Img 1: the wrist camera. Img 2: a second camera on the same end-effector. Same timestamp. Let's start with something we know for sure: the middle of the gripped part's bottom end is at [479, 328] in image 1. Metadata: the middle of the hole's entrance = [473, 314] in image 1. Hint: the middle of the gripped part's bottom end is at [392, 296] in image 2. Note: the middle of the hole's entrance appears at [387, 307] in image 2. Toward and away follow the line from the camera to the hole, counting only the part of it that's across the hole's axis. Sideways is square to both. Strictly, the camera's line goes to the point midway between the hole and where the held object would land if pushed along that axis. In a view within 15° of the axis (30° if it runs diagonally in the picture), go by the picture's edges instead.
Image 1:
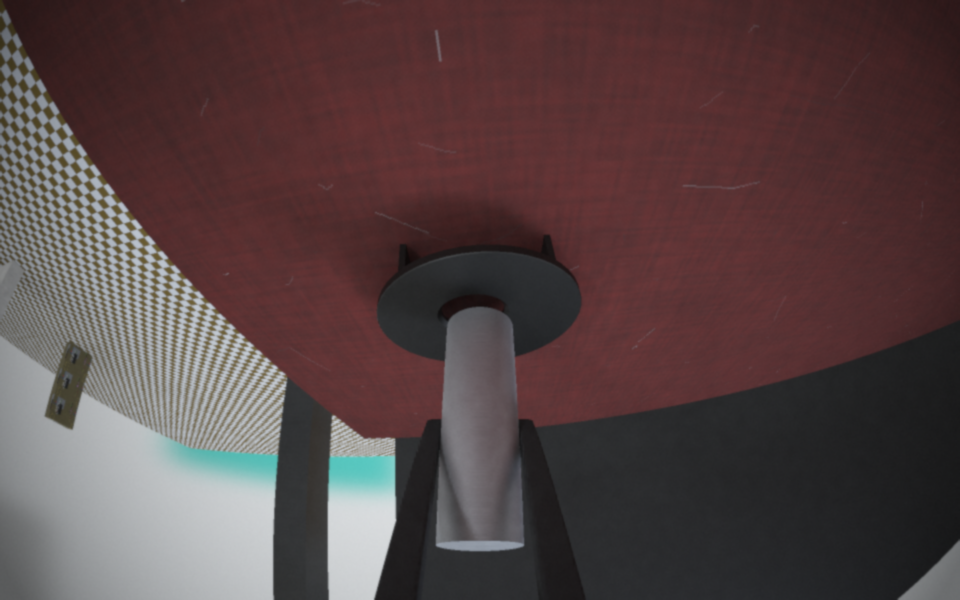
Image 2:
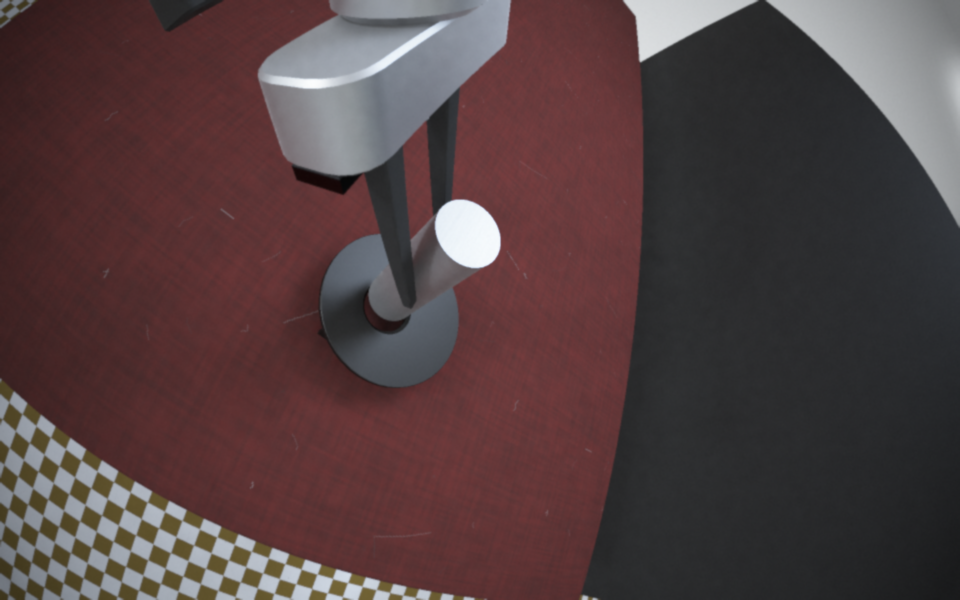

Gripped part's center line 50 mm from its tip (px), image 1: [479, 430]
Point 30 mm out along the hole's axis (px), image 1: [477, 372]
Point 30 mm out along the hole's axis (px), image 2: [412, 295]
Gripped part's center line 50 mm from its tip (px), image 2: [424, 269]
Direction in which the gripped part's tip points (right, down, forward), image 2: [-0.51, 0.26, 0.82]
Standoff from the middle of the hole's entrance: 10.0 mm
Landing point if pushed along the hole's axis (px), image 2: [384, 300]
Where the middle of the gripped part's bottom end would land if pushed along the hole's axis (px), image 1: [478, 310]
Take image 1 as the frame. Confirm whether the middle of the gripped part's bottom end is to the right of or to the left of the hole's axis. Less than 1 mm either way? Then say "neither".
Right
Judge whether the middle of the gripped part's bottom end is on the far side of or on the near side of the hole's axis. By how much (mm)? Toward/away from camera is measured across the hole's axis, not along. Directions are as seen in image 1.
Near side, 3.8 mm
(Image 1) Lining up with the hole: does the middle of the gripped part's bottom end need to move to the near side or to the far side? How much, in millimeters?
Far side, 3.8 mm
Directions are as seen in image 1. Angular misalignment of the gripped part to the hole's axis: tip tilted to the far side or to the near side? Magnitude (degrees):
Far side, 9 degrees
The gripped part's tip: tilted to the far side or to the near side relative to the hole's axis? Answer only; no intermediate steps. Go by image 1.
Far side
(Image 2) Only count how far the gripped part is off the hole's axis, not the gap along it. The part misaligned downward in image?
No
